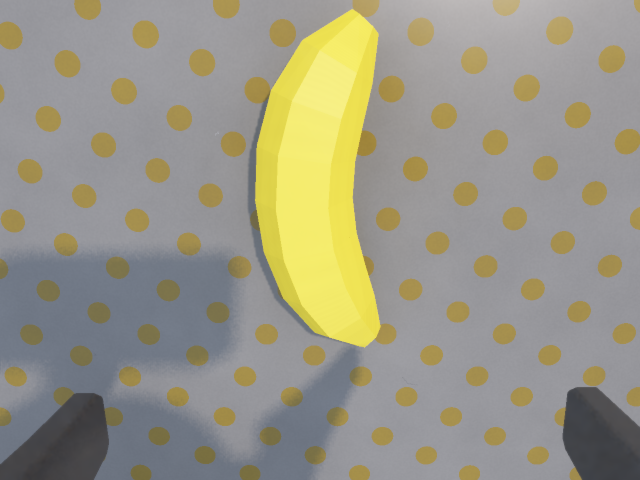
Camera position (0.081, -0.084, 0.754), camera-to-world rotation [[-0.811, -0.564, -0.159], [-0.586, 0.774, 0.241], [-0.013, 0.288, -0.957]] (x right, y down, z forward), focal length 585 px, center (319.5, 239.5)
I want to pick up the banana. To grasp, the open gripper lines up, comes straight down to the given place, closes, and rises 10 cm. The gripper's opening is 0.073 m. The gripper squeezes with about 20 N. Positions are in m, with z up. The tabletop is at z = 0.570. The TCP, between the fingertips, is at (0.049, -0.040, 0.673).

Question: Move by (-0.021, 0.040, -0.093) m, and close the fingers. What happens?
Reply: The fingers miss it, and close on air.
